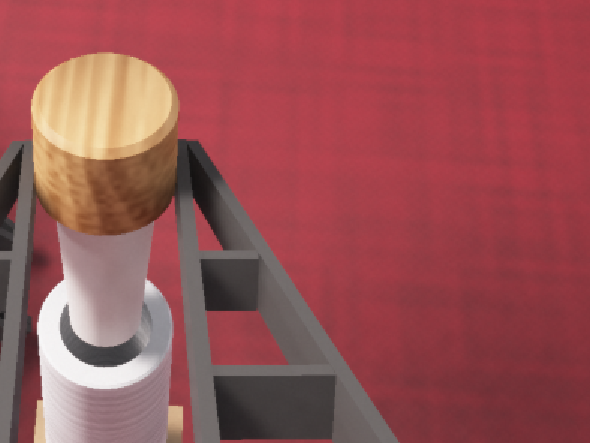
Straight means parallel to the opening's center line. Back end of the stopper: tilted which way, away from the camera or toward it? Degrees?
Away from the camera, 7°
